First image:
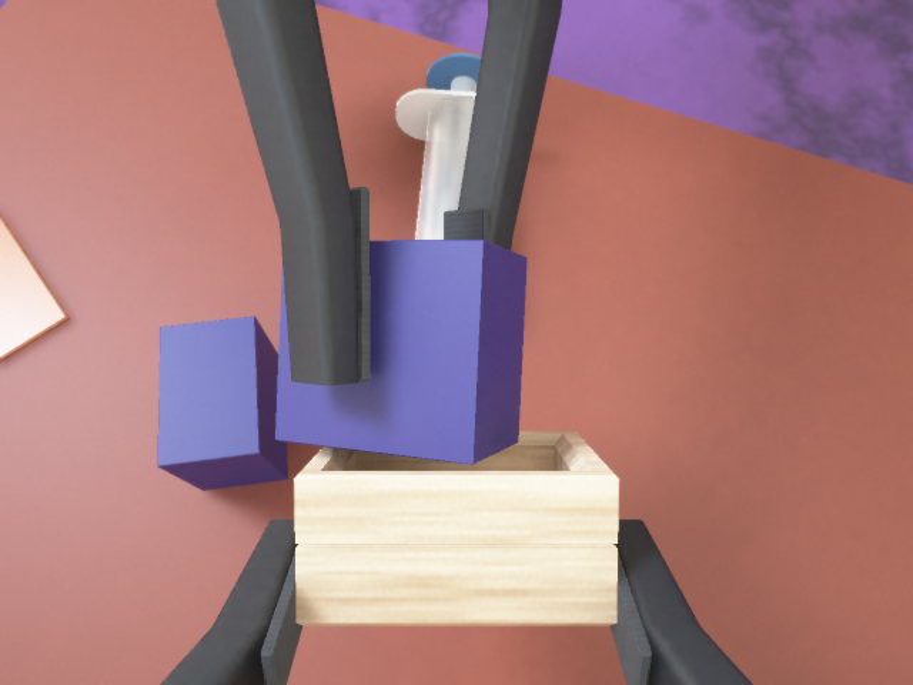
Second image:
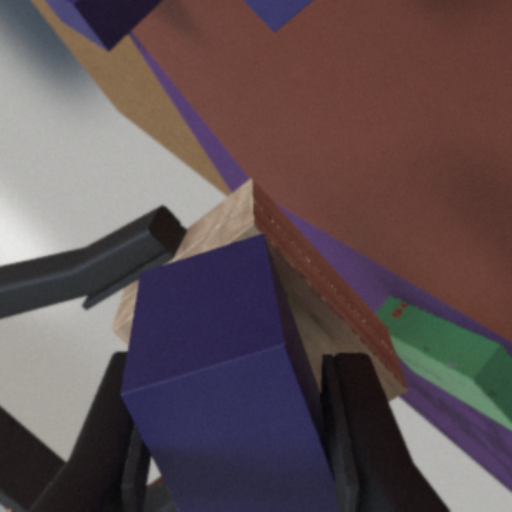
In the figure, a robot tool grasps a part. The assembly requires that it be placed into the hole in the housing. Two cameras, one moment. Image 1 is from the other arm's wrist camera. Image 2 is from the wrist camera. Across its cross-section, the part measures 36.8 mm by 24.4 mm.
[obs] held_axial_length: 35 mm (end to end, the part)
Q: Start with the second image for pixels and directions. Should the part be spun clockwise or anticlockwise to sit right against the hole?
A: anticlockwise
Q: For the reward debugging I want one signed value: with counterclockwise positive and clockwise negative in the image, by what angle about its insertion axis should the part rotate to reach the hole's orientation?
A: 22°
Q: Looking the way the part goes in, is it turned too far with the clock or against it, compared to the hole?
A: With it
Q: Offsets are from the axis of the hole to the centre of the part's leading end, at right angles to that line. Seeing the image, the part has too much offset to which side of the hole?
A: The left
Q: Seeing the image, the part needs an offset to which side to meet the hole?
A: The right
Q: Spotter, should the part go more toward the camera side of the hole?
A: No
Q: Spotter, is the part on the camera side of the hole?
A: Yes
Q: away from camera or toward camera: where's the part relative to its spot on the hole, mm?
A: toward camera, 8 mm
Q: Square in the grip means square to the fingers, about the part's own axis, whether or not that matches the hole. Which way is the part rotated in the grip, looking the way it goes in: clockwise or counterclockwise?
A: counterclockwise
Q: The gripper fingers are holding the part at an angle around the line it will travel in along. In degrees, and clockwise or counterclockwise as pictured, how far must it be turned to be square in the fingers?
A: 18 degrees, clockwise
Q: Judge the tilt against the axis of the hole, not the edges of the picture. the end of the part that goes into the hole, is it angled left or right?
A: left
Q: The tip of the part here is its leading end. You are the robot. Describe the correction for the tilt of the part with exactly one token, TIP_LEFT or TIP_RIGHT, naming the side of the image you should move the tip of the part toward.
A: TIP_RIGHT
